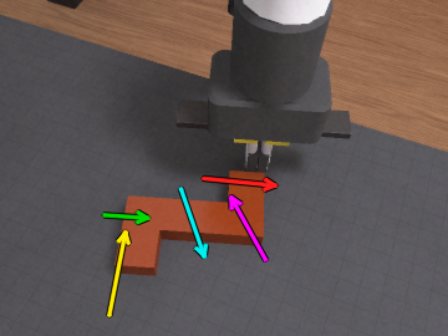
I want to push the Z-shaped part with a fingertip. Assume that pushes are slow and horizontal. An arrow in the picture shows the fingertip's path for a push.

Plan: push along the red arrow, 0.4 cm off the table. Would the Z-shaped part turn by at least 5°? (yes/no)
yes

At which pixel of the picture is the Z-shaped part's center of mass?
(194, 221)

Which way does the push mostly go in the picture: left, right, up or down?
right

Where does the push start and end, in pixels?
From (203, 178) to (275, 185)
